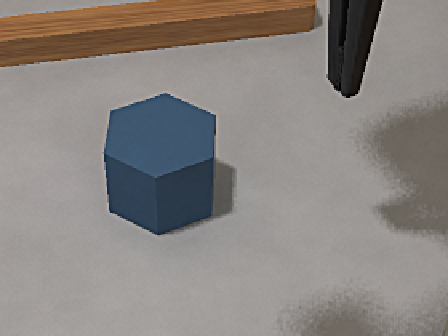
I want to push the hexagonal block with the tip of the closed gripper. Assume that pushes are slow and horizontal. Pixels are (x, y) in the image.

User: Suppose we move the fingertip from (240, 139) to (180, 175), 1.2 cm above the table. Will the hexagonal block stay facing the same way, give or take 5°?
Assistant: No.
